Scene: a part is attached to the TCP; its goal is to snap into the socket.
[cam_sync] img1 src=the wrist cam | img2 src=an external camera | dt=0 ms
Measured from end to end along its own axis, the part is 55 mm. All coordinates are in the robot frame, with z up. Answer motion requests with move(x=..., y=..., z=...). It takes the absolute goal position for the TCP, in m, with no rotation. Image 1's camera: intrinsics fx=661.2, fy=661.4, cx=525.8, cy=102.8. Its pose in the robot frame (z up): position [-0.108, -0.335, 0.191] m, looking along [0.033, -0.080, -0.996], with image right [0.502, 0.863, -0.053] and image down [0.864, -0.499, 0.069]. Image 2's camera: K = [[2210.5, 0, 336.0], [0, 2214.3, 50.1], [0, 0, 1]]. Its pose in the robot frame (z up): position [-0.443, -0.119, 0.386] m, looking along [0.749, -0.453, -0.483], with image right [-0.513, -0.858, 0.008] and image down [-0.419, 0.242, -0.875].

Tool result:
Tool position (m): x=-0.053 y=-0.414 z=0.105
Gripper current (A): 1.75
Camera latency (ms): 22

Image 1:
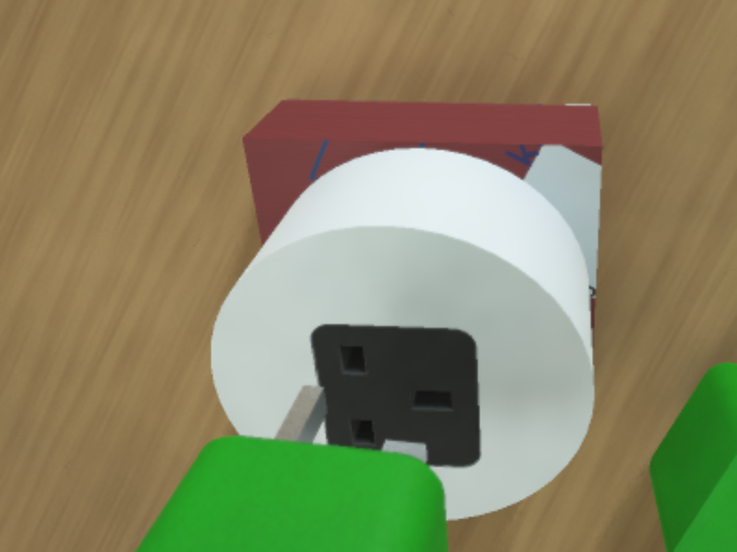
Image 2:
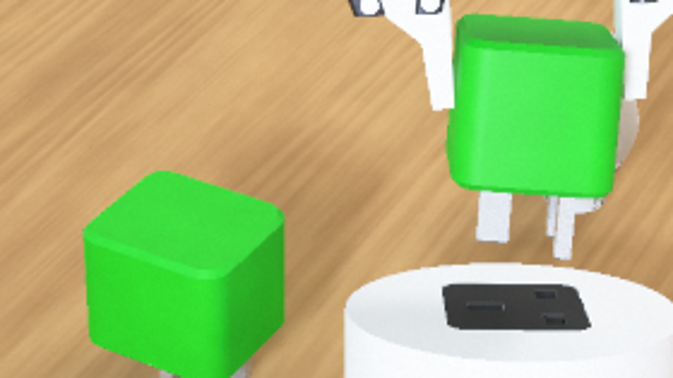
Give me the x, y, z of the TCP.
x=-0.053 y=-0.414 z=0.105
